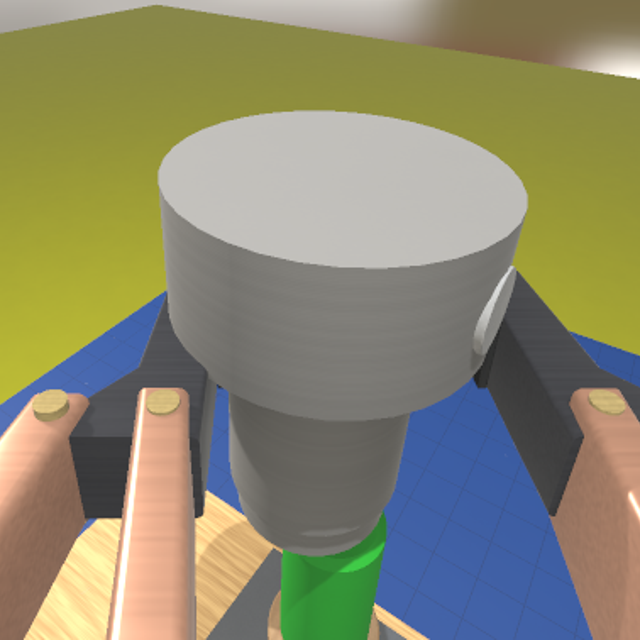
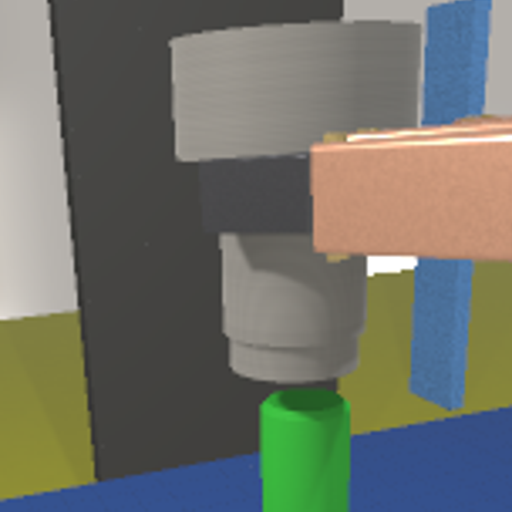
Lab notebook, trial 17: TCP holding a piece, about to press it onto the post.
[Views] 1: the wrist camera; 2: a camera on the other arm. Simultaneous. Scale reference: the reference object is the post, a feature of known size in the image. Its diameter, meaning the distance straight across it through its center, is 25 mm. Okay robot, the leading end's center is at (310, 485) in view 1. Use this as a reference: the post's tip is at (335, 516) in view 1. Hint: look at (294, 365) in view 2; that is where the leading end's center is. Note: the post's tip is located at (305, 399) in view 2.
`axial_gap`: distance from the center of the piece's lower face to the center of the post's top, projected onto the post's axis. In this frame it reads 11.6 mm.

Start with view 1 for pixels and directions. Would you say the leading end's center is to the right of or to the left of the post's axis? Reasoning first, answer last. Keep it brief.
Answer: Leading end at (310, 485), post at (335, 516)
Gap along the axis ≈ 11.6 mm
Pushed straight on, it lands at (308, 517)
Its miss has a component of 27.3 px to the left
Scale that way ≈ 4.18 px/mm
Offset = 27.3 / 4.18 = 6.5 mm
So: left
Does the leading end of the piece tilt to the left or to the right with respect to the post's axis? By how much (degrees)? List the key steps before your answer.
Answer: Leading end at (310, 485)
50 mm back along its center line: (326, 313)
If it were straight, that would be at (323, 313)
The difference has a component of 2.7 px to the right
At about 5.34 px/mm, that's 2.7 / 5.34 = 0.5 mm
Its rear end leans asin(0.5 / 50) = 1° that way, so its leading end points to the left
So: 1 degree left
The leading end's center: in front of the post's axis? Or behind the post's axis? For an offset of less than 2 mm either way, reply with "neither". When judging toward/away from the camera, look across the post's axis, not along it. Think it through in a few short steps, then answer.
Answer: View 1: leading end at (310, 485), post at (335, 516)
View 2: leading end at (294, 365), post at (305, 399)
Let g be the gap along the axis, d the offset away from view 1's camera, and s the offset to the right in view 1
s ≈ -6.5 mm
In view 1 it looks 5.3 mm out along the axis: 0.57 g + 0.82 d + 0.03 s = 5.3
In view 2 it looks 9.2 mm out along the axis: 0.95 g + 0.19 d + 0.24 s = 9.2
Solving: g = 11.6 mm, d = -1.4 mm
So: neither
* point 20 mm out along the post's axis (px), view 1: (342, 460)
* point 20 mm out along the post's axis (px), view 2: (305, 328)
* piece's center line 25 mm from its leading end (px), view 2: (294, 270)
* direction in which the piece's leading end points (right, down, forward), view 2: [0.05, 0.93, 0.37]
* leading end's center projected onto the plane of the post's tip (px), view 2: (294, 406)
